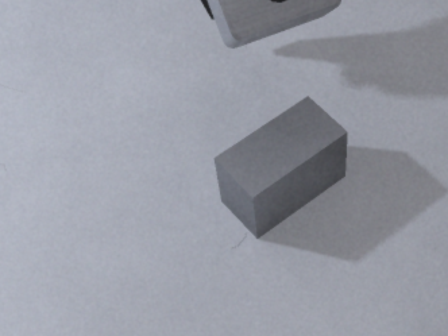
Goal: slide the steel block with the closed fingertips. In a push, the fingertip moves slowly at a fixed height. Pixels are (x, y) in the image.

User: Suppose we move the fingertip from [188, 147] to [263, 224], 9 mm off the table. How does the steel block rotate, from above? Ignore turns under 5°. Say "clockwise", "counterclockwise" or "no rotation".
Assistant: counterclockwise
